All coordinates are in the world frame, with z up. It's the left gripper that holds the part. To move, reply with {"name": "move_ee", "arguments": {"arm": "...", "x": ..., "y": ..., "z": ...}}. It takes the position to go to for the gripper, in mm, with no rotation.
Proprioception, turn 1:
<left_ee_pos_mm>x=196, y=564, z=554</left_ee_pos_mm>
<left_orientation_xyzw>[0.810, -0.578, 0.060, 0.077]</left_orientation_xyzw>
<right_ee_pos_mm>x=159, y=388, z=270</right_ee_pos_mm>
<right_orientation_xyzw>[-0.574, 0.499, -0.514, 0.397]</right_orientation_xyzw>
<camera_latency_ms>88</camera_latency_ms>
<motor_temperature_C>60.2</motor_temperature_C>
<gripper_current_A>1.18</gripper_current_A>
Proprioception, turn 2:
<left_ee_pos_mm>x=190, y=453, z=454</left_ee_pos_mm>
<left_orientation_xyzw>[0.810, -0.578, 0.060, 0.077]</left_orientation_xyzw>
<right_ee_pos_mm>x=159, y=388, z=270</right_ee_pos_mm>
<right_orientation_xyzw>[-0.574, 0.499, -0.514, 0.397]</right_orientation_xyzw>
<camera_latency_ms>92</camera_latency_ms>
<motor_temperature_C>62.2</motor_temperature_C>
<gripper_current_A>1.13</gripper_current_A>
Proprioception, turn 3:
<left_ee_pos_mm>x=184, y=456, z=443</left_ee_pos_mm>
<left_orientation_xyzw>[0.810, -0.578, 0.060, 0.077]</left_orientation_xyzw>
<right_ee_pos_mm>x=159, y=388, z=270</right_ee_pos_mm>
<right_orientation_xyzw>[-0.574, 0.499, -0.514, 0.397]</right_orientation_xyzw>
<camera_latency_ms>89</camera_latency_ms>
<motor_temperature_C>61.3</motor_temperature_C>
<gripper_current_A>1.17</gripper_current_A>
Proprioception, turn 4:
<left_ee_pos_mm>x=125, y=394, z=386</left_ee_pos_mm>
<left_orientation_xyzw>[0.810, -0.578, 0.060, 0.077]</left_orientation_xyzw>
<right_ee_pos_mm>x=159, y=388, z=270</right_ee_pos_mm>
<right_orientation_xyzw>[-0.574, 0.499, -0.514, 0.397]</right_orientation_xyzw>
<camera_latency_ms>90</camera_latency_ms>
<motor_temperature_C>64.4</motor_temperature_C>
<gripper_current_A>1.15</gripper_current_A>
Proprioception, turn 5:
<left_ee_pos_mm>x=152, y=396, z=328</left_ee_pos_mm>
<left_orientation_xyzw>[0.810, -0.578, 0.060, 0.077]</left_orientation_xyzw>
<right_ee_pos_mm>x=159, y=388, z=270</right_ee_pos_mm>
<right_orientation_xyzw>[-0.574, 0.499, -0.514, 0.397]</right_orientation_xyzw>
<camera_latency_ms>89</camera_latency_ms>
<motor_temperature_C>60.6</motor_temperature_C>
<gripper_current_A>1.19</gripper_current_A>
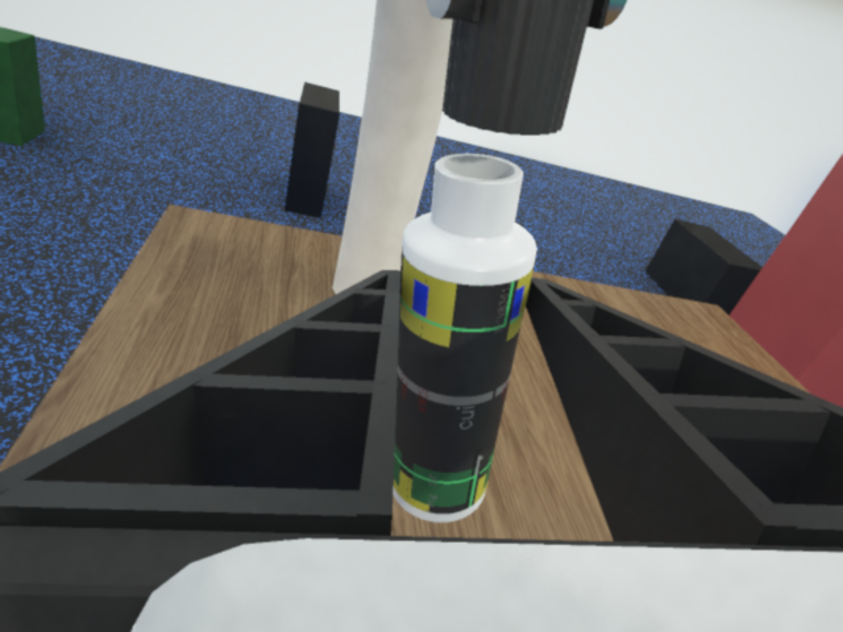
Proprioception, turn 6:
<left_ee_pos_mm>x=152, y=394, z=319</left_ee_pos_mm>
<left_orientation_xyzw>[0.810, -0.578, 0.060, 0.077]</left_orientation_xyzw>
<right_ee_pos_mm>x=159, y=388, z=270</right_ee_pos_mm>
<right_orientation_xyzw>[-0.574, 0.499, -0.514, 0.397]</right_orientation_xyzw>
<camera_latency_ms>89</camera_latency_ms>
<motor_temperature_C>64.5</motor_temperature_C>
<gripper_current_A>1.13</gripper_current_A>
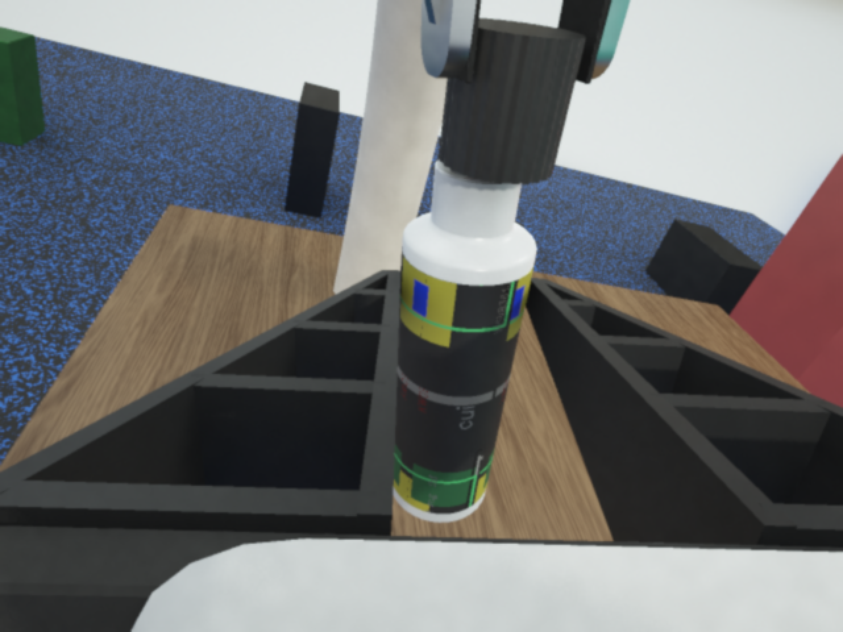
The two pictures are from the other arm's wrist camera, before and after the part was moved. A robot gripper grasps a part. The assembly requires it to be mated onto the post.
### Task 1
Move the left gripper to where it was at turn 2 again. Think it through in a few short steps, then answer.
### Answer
Now at x=152, y=394, z=319
Move by x=38, y=59, z=135
x: 152 + 38 = 190
y: 394 + 59 = 453
z: 319 + 135 = 454
So: {"name": "move_ee", "arguments": {"arm": "left", "x": 190, "y": 453, "z": 454}}
